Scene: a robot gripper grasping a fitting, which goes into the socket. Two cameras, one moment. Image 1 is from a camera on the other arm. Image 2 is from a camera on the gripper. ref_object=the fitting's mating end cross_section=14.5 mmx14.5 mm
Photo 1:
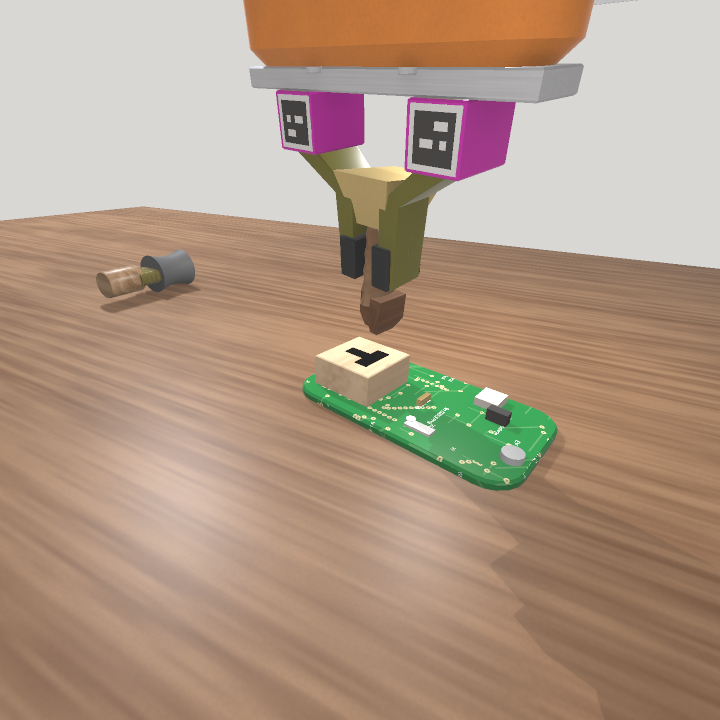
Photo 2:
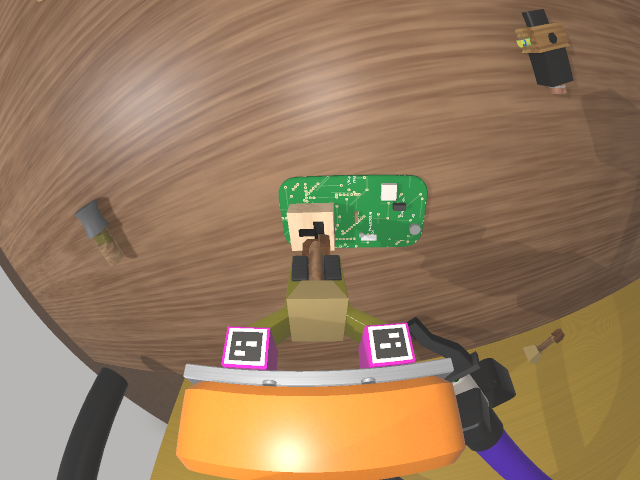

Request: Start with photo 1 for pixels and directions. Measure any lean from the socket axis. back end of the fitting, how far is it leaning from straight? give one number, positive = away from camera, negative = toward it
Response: -5°

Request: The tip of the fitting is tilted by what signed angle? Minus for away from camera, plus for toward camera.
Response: -5°

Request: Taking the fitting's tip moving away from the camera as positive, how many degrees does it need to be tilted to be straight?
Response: -5°

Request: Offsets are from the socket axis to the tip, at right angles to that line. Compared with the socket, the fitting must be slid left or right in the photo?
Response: Left

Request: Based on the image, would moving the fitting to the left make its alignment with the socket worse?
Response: No

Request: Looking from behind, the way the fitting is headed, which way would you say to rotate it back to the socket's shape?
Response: Counterclockwise.

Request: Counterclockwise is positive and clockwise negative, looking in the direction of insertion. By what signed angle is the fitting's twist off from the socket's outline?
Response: -4°

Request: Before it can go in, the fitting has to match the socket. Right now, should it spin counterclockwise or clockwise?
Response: counterclockwise

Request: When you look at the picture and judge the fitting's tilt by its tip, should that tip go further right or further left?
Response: The tip should go further right.
